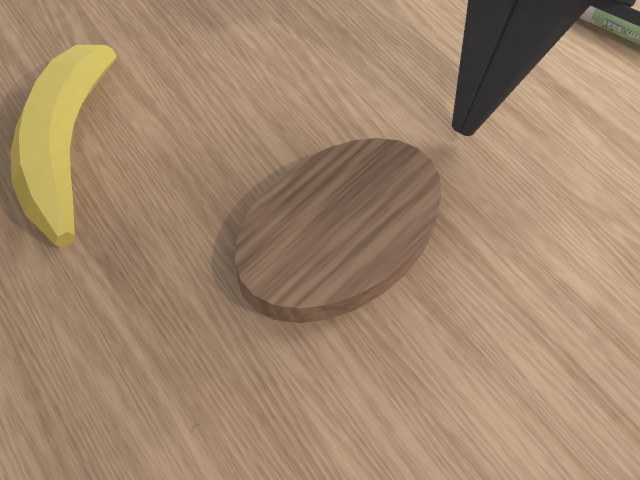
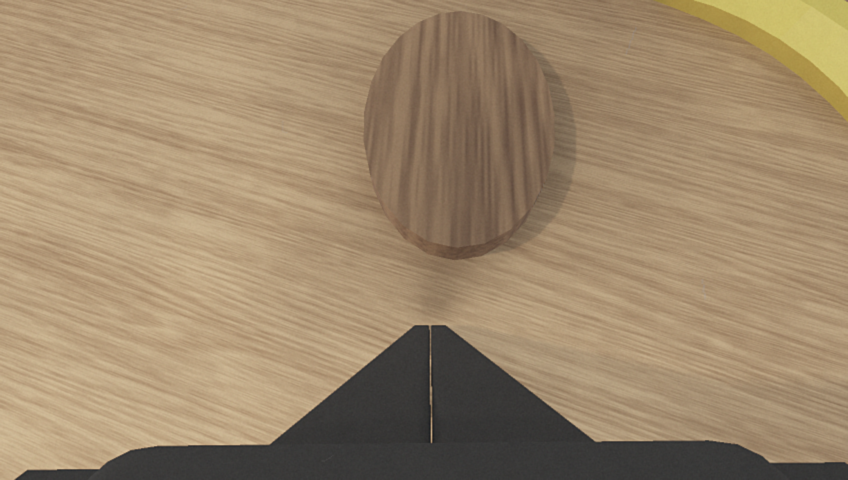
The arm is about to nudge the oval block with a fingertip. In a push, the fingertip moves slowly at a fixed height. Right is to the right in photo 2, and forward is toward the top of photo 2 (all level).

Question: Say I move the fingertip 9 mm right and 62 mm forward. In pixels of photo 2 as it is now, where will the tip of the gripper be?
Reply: [452, 175]

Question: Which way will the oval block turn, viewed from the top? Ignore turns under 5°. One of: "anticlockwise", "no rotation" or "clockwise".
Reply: no rotation
